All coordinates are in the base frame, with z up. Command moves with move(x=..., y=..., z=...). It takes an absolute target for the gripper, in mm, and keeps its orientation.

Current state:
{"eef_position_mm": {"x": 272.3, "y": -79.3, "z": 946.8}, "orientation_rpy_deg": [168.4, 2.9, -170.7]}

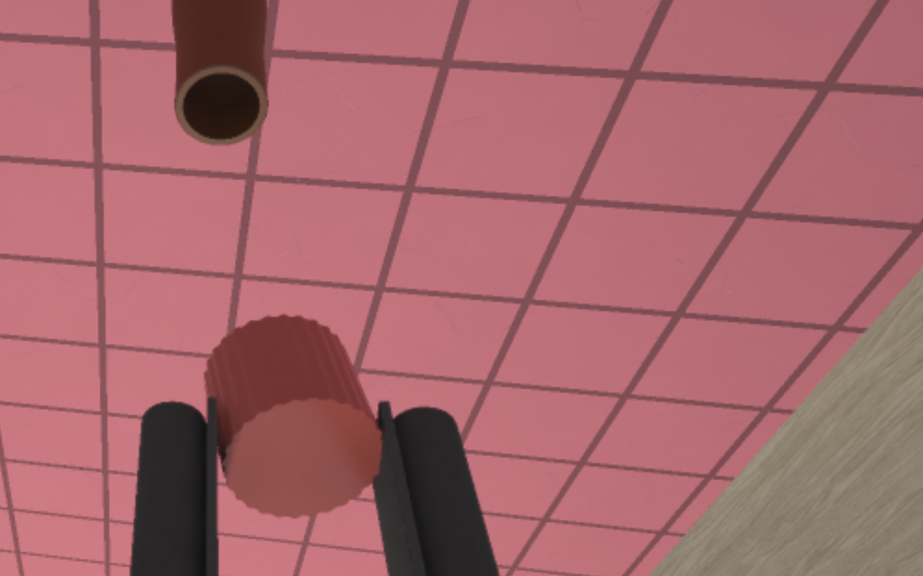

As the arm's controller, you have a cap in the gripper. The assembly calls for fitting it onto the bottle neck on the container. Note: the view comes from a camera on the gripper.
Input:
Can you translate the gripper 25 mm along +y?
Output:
move(x=272.3, y=-54.3, z=946.8)
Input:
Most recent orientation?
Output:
[168.4, 2.9, -170.7]
